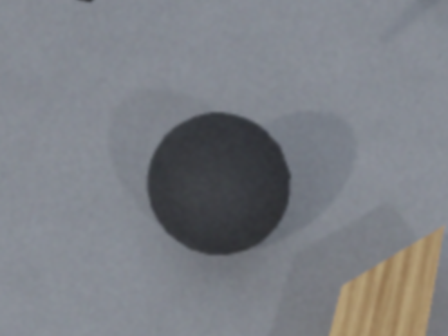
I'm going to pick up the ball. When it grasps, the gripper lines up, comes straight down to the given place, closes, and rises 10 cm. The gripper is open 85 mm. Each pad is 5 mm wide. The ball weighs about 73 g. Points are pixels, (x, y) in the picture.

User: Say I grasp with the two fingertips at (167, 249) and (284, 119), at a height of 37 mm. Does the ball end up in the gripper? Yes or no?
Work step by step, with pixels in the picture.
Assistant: Way in: clear.
The fingers overlap it by 25 mm from their tips.
Width at the pads: 58 mm
Once gripped, the pads press on it about 15° from head-on.
Weight: about 73 g
Center of mass: (219, 184), 6 mm horizontally from the middle of where it's gripped
The pads can hold that.
Answer: Yes
